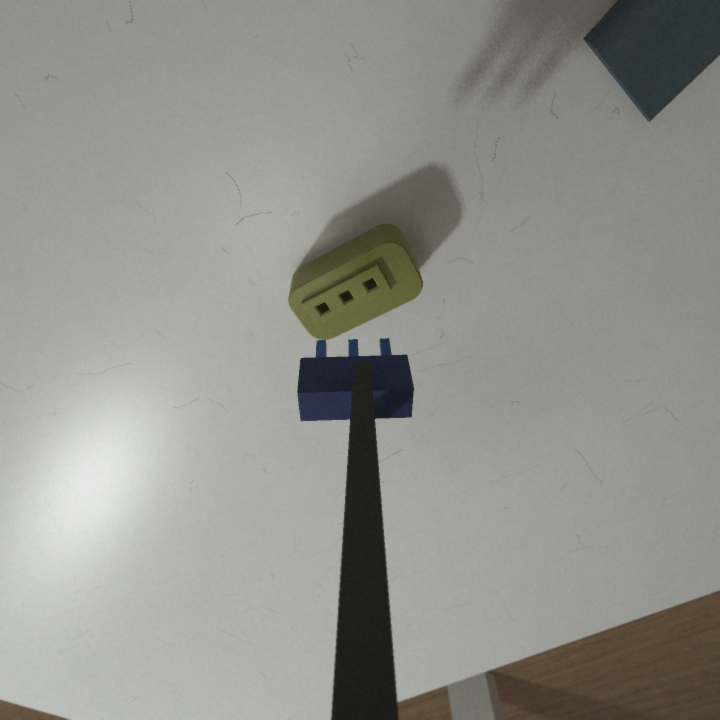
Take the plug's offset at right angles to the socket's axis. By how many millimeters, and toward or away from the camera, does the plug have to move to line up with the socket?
1 mm toward the camera.
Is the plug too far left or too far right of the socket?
right
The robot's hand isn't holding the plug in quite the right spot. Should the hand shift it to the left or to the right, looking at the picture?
It should shift it to the left.
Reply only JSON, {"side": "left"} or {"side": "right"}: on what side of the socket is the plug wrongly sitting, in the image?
{"side": "right"}
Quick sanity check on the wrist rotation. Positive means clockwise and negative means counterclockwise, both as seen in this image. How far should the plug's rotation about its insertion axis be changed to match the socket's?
-28.1°
